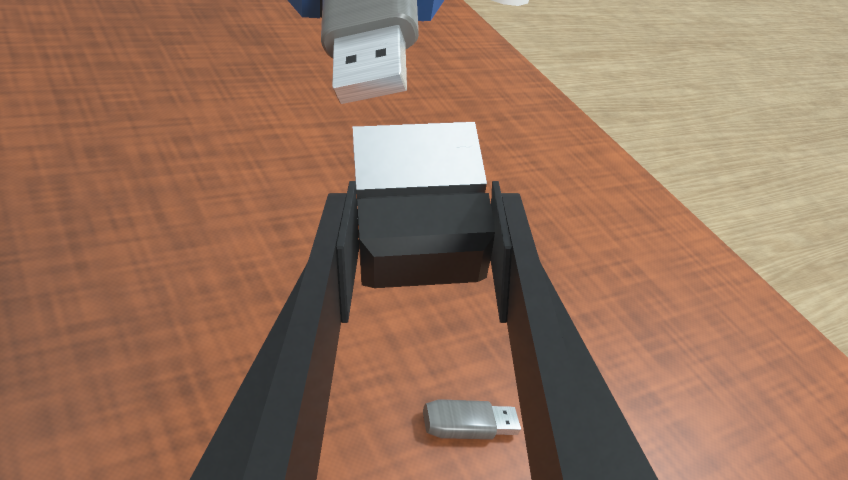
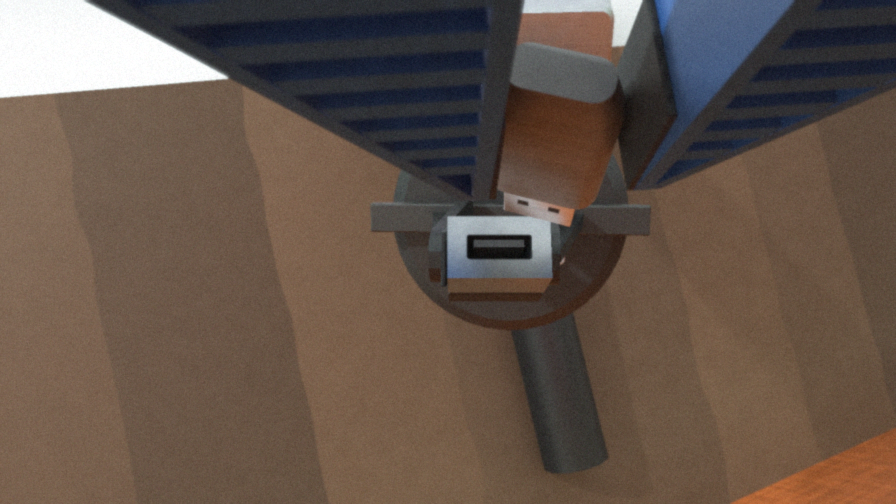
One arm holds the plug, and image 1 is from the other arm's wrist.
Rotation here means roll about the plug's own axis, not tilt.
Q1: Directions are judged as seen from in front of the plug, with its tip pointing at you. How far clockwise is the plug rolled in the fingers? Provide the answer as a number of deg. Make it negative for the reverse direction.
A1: -21

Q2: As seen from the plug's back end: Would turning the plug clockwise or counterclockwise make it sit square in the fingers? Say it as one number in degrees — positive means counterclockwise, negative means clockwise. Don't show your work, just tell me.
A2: 21

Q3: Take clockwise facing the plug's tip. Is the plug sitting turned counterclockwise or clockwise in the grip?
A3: Counterclockwise

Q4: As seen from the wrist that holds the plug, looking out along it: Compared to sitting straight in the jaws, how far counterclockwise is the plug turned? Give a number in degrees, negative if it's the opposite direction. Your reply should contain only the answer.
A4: -21
